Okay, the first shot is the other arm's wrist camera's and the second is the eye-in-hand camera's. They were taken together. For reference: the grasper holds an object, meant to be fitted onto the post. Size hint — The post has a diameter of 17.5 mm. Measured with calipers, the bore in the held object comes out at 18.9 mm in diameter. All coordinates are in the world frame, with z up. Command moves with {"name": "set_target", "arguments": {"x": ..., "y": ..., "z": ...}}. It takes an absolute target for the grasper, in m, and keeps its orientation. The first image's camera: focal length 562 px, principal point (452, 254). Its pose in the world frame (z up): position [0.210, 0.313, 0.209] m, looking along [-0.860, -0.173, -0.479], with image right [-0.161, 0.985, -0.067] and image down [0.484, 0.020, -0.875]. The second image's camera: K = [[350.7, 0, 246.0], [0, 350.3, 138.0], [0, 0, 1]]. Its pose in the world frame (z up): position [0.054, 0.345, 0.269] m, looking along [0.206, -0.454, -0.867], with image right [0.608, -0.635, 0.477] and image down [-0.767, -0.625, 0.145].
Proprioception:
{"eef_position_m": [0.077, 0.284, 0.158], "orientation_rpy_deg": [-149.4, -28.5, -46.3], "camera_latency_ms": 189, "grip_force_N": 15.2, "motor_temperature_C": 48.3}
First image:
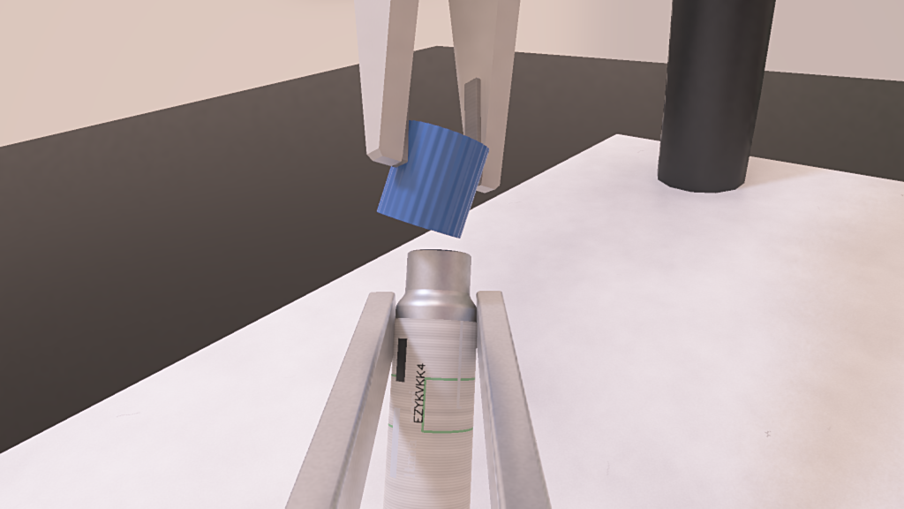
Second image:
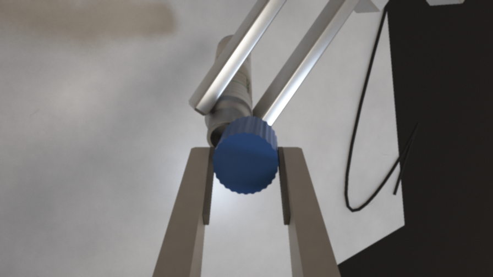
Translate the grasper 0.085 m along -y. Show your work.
Now at [0.077, 0.284, 0.158]
Move by [0.000, -0.085, 0.000]
x: 0.077 + 0.000 = 0.077
y: 0.284 - 0.085 = 0.199
z: 0.158 + 0.000 = 0.158
Final answer: {"name": "set_target", "arguments": {"x": 0.077, "y": 0.199, "z": 0.158}}
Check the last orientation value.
[-149.4, -28.5, -46.3]
